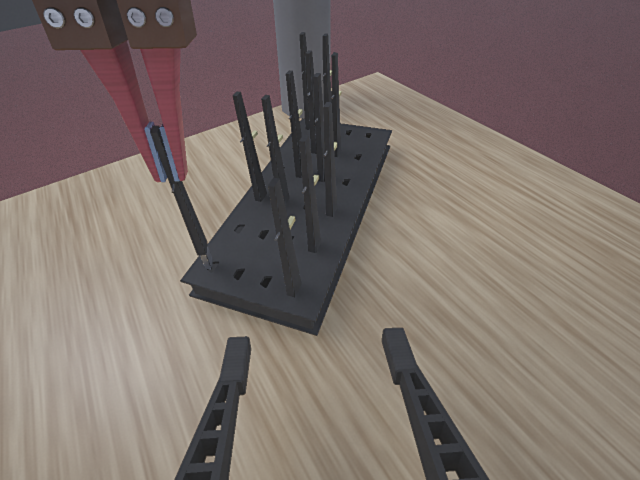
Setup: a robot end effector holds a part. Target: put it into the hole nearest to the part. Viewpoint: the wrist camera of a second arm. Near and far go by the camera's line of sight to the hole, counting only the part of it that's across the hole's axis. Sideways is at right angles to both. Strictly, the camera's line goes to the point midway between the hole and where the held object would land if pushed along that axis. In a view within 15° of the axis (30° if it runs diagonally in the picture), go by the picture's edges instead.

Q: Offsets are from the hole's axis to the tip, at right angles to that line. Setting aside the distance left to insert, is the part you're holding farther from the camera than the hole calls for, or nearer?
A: Farther

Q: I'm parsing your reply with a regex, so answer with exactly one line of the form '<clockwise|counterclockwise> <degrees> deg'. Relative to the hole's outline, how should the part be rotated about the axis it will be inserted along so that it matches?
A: clockwise 28 deg

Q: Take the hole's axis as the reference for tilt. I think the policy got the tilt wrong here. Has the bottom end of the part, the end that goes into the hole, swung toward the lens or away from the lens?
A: away

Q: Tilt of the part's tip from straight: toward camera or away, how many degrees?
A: Away, 3°

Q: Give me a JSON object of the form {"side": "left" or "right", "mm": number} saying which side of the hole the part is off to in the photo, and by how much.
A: {"side": "left", "mm": 1}

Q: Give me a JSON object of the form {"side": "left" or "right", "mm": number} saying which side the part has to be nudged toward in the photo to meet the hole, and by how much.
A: {"side": "right", "mm": 1}

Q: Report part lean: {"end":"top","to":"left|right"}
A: {"end":"top","to":"right"}
